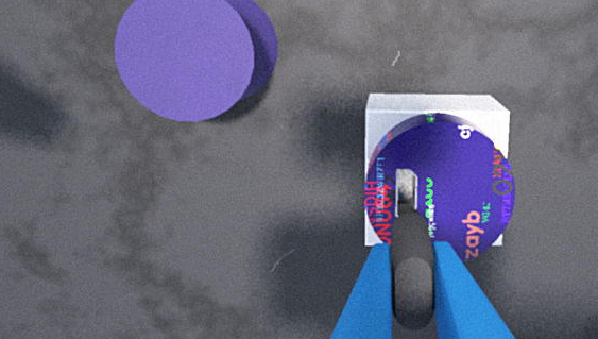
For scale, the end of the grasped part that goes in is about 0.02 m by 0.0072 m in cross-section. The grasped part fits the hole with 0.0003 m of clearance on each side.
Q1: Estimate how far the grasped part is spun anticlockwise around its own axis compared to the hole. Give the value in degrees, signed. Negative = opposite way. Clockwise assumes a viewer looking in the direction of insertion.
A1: 2
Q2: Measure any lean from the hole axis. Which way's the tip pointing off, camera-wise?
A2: Away from the camera.
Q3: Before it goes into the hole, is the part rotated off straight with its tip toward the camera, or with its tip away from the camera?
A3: It's rotated with its tip away from the camera.
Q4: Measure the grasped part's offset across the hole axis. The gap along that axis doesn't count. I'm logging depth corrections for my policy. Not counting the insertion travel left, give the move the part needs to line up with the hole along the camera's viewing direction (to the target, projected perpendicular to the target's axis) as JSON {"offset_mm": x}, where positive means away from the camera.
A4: {"offset_mm": 0.9}
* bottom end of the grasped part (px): (408, 230)
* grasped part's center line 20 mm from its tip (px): (410, 253)
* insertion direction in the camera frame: [-0.04, -0.18, 0.98]
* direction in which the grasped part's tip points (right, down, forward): [-0.03, -0.12, 0.99]
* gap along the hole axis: 41.9 mm
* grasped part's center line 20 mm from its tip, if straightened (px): (410, 256)
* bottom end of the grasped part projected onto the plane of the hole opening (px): (405, 191)
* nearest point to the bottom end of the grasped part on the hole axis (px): (410, 233)
